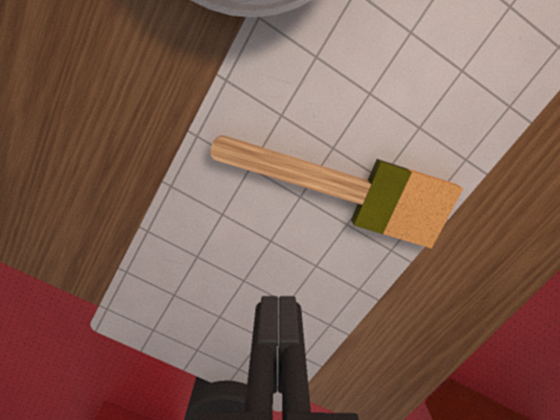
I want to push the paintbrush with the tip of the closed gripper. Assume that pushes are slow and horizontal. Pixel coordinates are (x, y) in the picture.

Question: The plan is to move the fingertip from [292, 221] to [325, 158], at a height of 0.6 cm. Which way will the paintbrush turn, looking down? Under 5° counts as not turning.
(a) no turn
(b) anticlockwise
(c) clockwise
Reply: c
